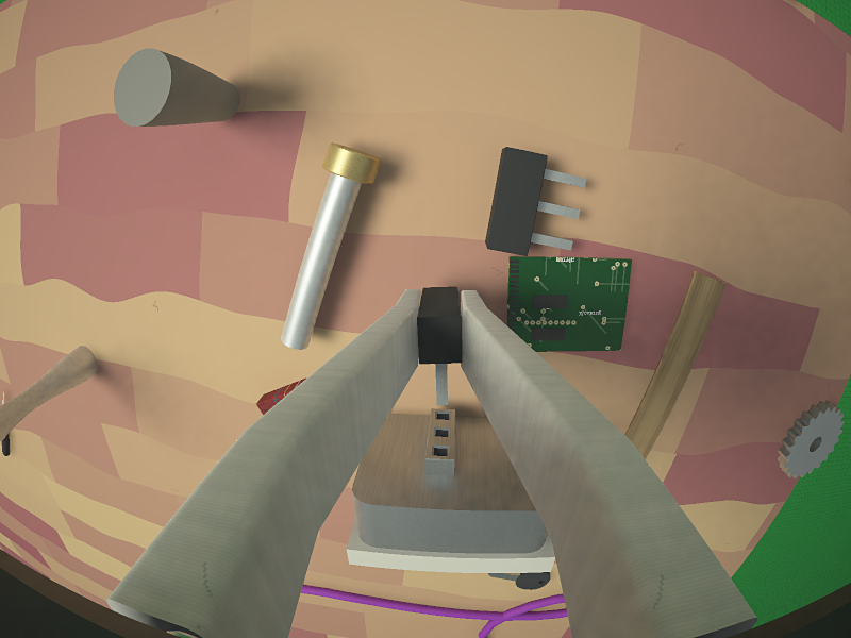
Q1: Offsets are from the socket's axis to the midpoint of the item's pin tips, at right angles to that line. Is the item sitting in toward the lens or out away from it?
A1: in
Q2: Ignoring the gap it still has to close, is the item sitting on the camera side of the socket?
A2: Yes
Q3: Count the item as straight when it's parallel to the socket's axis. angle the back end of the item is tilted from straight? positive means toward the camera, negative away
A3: -2°
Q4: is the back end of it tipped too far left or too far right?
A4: left
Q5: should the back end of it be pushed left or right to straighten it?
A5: right
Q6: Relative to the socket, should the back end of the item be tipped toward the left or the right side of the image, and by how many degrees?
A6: Toward the right side, 3 degrees
